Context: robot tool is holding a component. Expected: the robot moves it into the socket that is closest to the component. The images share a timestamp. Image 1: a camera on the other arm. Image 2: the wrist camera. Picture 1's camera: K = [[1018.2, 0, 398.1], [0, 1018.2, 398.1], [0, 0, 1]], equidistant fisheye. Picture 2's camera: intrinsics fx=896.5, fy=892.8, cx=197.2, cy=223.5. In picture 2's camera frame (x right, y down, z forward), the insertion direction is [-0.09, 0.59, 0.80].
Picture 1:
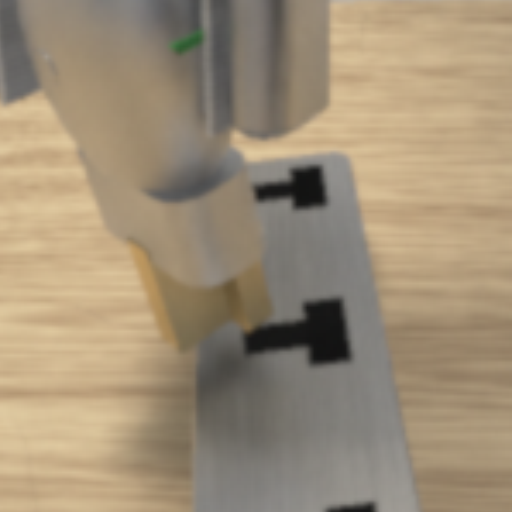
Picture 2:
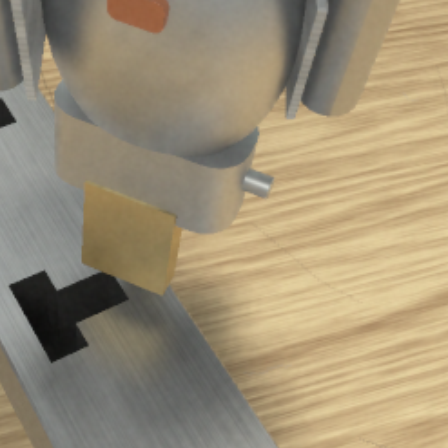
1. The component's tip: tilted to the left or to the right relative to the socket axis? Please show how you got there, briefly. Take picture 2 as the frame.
Tip at [140, 250]
50 mm back along its center line: [162, 62]
If it were straight, that would be at [152, 77]
The difference has a component of 10.9 px to the right
At about 6.05 px/mm, that's 10.9 / 6.05 = 1.8 mm
Its top leans asin(1.8 / 50) = 2° that way, so its tip points to the left
Answer: Left
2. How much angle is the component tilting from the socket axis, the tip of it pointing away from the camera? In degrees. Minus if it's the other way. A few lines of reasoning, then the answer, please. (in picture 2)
If it were straight, the component would be seen about 35° from end-on
It's seen about 39° from end-on
Its top leans 39 - 35 = 4° further from the camera, so its tip points nearer to the camera
Answer: -4
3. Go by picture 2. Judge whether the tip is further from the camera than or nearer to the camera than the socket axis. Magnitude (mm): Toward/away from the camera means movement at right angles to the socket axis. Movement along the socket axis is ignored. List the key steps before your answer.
Picture 2: tip at [140, 250], socket at [75, 302]
Picture 1: tip at [209, 322], socket at [295, 334]
Let g be the gap along the axis, d the offset away from picture 2's camera, and s the offset to the right in picture 2
s ≈ 13.2 mm
In picture 2 it looks 10.2 mm out along the axis: 0.52 g + 0.85 d - 0.06 s = 10.2
In picture 1 it looks 4.8 mm out along the axis: 0.79 g - 0.53 d + 0.32 s = 4.8
Solving: g = 6.7 mm, d = 8.9 mm
Answer: 8.9 mm further
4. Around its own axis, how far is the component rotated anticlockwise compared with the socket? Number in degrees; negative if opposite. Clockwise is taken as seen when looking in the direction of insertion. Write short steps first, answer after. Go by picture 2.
Across its tip, its midline runs from [102, 236] to [177, 265]
Matched to the socket, that would run from [120, 222] to [160, 280]
So it's rolled about 37° anticlockwise
Answer: 37
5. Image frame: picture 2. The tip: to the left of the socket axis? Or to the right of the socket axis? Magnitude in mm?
13.2 mm right
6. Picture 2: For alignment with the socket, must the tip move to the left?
Yes
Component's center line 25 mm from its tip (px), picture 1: [176, 216]
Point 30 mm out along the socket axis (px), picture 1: [276, 203]
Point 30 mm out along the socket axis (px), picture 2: [72, 216]
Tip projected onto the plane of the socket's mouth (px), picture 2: [138, 268]
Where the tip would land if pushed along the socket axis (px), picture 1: [215, 349]
